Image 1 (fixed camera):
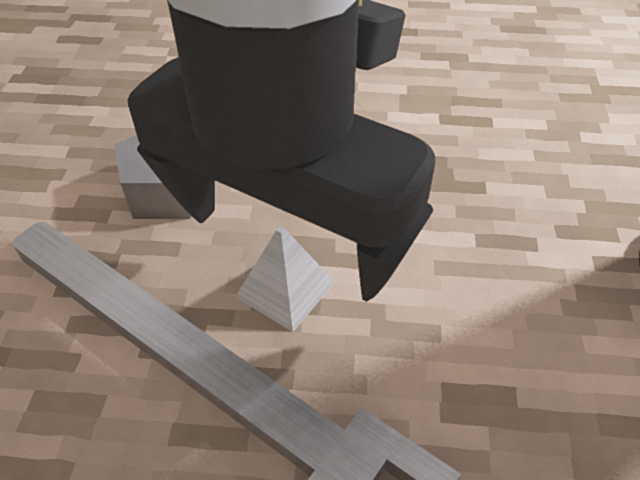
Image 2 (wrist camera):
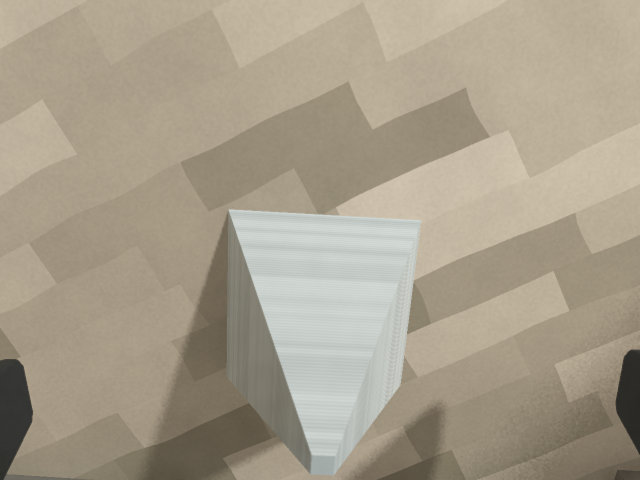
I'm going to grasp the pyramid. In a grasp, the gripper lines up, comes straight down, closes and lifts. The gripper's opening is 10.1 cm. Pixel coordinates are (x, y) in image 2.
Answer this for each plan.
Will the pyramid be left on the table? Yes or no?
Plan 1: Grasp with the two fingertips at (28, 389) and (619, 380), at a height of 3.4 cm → No
